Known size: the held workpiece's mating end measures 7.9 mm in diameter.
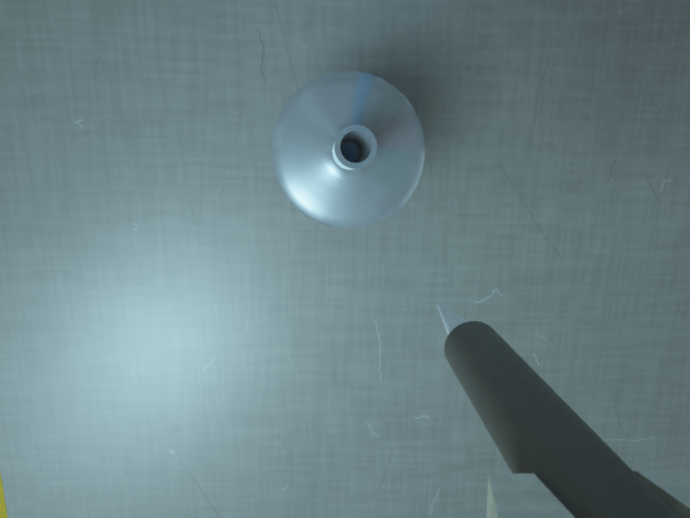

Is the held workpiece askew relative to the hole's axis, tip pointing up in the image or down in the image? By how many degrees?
Up, 0.3 degrees
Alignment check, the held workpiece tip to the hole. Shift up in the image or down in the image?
Up
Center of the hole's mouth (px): (355, 146)
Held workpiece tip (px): (439, 305)
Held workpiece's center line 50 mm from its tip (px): (502, 387)
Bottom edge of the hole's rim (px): (355, 162)
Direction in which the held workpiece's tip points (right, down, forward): [-0.02, -0.20, 0.98]
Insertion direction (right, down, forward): [-0.05, -0.19, 0.98]
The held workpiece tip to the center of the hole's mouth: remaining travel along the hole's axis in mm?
Hard to tell from nearly end-on: probably 6 to 21 mm. A side view would settle it.
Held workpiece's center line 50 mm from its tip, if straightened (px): (511, 386)
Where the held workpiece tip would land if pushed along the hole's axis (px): (426, 290)
